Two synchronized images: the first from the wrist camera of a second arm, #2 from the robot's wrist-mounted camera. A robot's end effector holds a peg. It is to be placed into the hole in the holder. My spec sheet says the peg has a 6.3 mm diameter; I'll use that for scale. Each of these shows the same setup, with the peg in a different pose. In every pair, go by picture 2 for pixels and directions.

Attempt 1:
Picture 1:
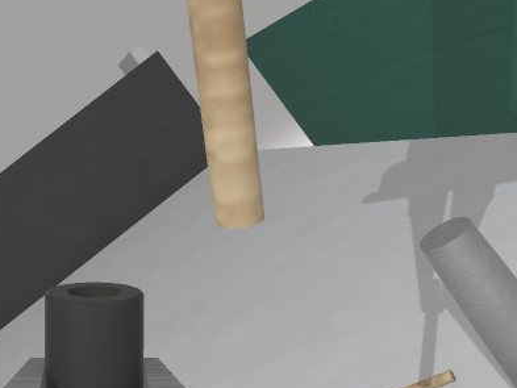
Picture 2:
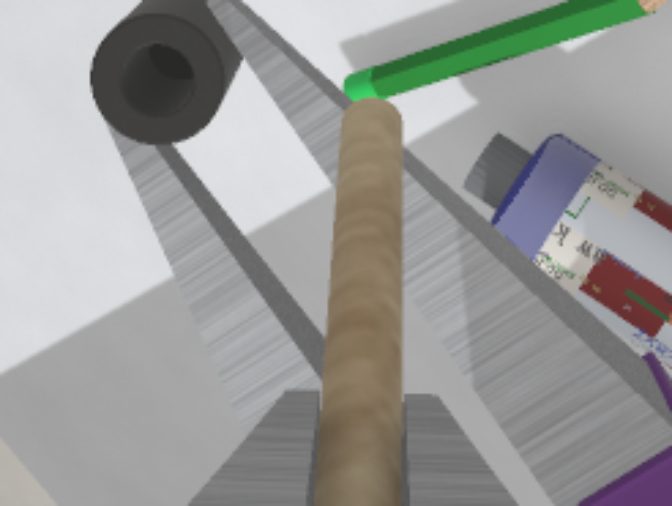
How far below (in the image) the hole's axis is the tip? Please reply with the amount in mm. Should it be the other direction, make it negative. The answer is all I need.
2.0
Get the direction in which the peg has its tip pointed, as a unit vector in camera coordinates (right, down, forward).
[0.02, -0.44, 0.90]

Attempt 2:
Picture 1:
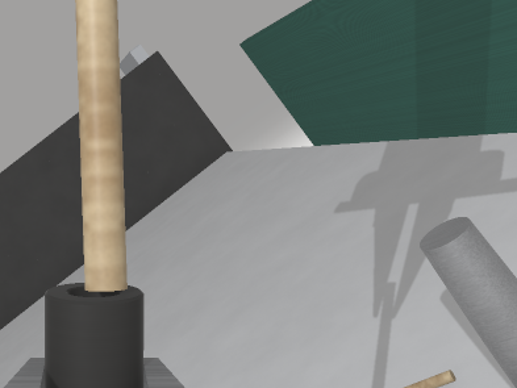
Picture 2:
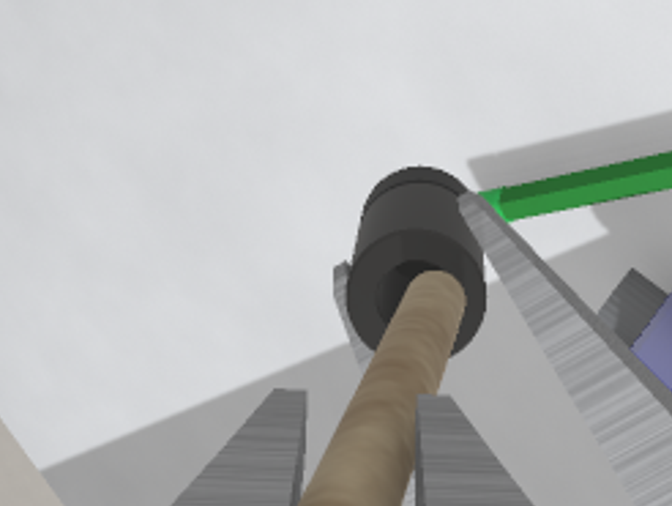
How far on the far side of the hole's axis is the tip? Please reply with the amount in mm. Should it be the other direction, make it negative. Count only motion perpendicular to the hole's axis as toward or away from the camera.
-0.1
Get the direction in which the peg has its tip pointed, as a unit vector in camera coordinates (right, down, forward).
[0.14, -0.05, 0.99]

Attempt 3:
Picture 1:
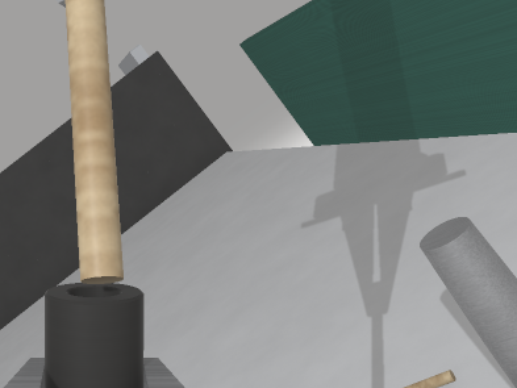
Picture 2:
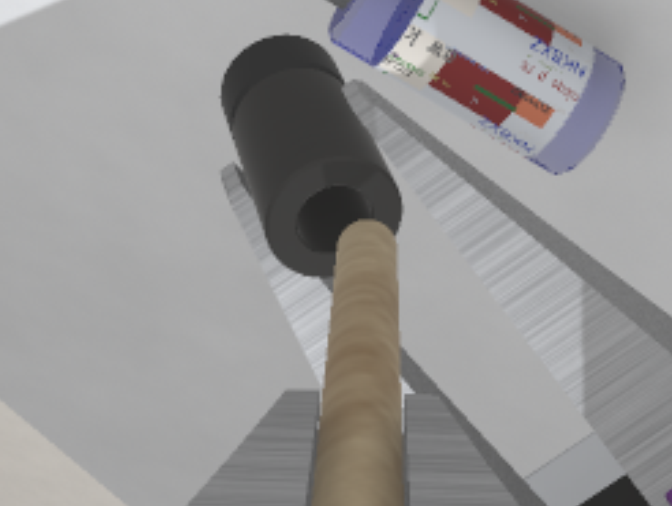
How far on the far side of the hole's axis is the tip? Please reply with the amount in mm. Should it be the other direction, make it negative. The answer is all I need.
3.3
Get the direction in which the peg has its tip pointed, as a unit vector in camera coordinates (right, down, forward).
[0.01, -0.16, 0.99]

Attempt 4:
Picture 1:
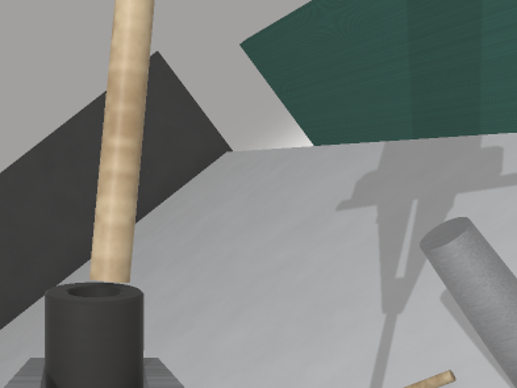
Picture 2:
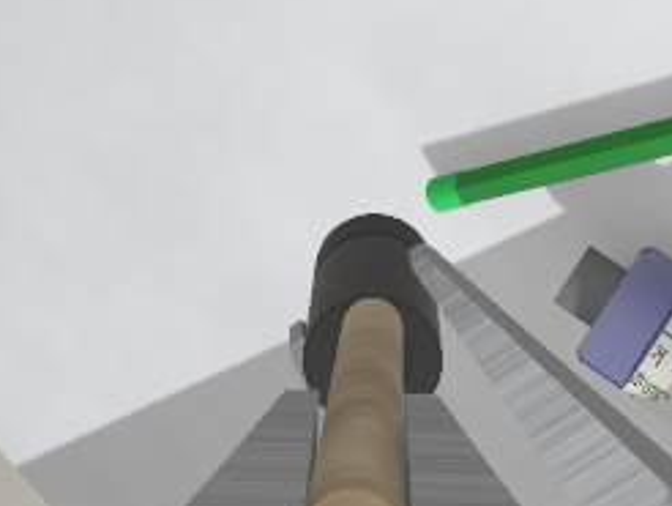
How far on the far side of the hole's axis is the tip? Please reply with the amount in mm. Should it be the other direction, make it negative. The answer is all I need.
-4.2
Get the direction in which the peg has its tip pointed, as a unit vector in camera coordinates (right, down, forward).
[0.02, 0.02, 1.00]

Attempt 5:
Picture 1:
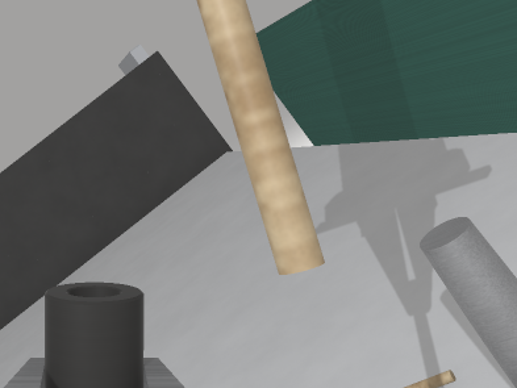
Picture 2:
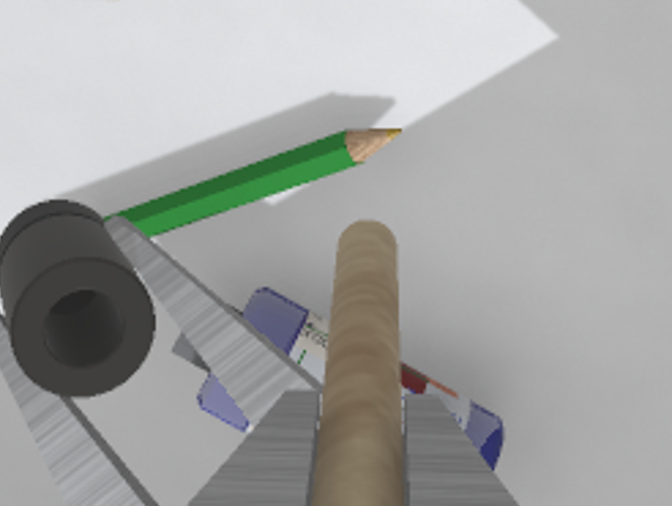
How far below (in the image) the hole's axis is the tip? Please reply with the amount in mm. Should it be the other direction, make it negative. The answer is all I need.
-7.6
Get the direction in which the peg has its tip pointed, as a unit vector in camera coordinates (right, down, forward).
[0.01, -0.16, 0.99]

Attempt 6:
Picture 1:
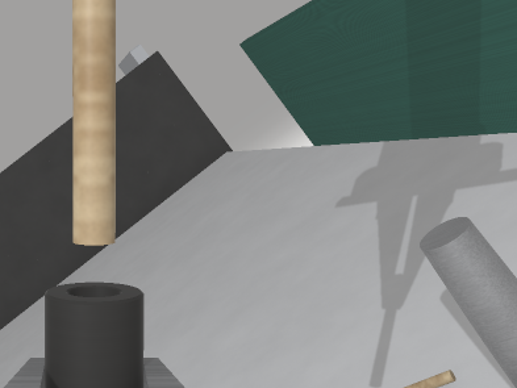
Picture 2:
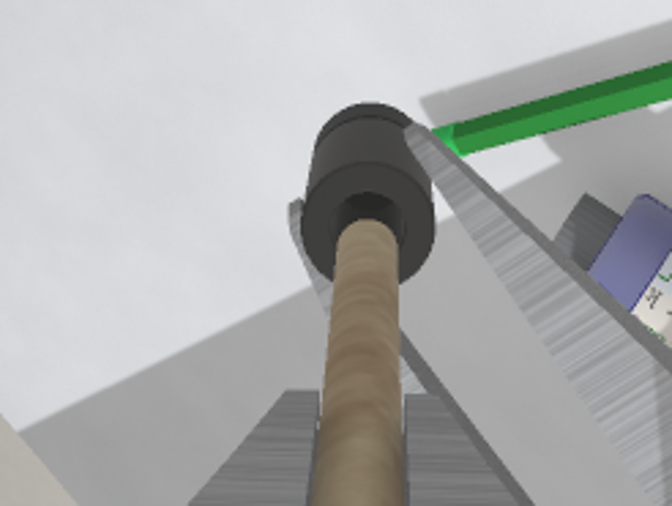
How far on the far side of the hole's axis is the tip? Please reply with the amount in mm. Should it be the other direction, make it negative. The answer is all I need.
0.0
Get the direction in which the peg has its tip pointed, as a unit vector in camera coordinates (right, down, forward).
[0.01, -0.16, 0.99]
